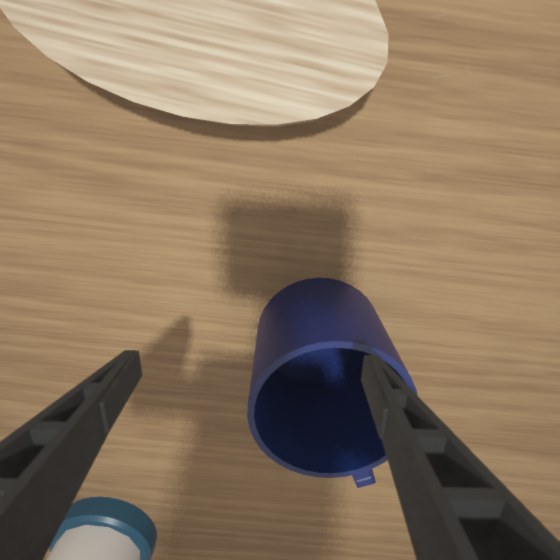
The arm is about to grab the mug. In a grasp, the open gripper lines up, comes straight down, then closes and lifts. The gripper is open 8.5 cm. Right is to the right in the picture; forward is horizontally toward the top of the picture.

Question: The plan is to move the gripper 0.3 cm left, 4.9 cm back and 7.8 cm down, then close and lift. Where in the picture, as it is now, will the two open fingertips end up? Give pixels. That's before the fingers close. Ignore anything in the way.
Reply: (191, 357) and (326, 360)

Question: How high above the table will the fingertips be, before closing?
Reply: 3.3 cm

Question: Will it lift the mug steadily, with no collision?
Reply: Yes.

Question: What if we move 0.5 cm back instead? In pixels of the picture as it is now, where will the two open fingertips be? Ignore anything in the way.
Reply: (142, 373) and (361, 378)

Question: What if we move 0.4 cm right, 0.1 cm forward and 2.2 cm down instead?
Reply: (169, 331) and (362, 335)

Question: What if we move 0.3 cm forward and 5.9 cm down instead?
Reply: (180, 294) and (340, 297)
